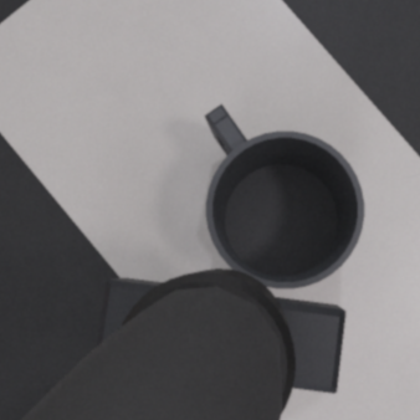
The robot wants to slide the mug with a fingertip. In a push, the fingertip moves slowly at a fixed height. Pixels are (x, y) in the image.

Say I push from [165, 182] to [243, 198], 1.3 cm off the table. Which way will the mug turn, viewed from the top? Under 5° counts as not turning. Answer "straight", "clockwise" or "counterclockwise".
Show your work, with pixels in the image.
In the image, it goes mostly right.
The center of mass is at [277, 208].
The push's line passes through the center of mass.
Pushing right, through the center of mass, slides it with almost no turn.
Answer: straight
